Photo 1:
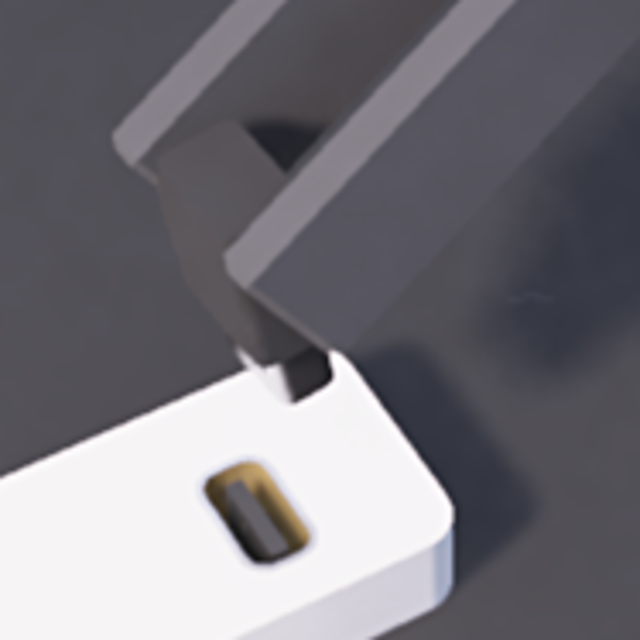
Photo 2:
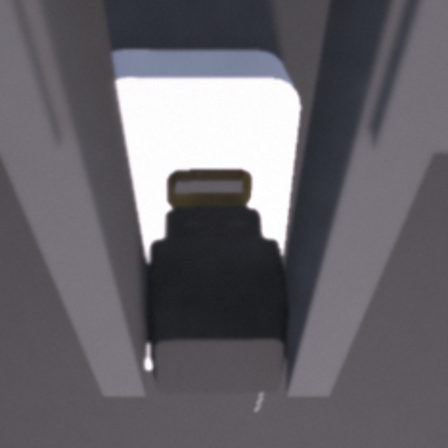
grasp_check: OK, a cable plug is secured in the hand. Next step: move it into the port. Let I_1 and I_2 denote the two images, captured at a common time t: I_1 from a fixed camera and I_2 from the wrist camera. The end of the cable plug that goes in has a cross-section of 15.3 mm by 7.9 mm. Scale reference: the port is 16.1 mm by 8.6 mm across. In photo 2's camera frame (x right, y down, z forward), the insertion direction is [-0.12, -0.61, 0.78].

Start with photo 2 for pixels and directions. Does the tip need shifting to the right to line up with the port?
Yes
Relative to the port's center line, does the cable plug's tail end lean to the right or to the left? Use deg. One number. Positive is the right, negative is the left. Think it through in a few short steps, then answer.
Tip at x=212, y=225
30 mm back along its center line: x=218, y=365
If it were straight, that would be at x=239, y=346
The difference has a component of 24.8 px to the left
At about 7.66 px/mm, that's 24.8 / 7.66 = 3.2 mm
Its tail end leans asin(3.2 / 30) = 6° that way, so its tip points to the right
So: -6
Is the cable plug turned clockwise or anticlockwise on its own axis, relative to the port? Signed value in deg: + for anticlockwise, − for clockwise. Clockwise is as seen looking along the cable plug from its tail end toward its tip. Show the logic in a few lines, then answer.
Across its tip, its midline runs from x=163, y=225 to x=261, y=225
Matched to the port, that would run from x=163, y=224 to x=261, y=227
So it's rolled about 3° anticlockwise
So: 3
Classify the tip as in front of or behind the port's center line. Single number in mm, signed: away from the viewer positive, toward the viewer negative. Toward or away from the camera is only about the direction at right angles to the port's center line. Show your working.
Photo 2: tip at x=212, y=225, port at x=209, y=189
Photo 1: tip at x=282, y=358, port at x=256, y=512
Let g be the gap along the axis, d the offset away from photo 2's camera, and s the offset to the right in photo 2
s ≈ -0.9 mm
In photo 2 it looks 5.6 mm out along the axis: 0.5 g + 0.87 d = 5.6
In photo 1 it looks 17.6 mm out along the axis: 0.61 g - 0.48 d - 0.63 s = 17.6
Solving: g = 22.7 mm, d = -6.6 mm
So: -6.6
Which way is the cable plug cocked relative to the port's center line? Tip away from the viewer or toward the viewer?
Toward
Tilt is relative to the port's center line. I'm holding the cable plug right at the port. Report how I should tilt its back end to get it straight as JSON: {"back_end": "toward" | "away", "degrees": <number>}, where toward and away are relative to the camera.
{"back_end": "toward", "degrees": 5}
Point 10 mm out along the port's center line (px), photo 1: x=251, y=461
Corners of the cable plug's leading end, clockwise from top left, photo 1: x=221, y=336, x=278, y=304, x=344, y=380, x=287, y=414
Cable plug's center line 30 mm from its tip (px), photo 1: x=229, y=181
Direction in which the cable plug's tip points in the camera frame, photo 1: [0.09, 0.63, 0.77]
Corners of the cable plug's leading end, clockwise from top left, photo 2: x=162, y=205, x=262, y=204, x=260, y=244, x=164, y=245
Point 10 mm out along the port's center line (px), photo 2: x=216, y=217
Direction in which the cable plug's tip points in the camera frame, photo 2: [-0.03, -0.70, 0.71]
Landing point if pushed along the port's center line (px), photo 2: x=197, y=158
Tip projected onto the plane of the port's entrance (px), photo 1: x=292, y=478
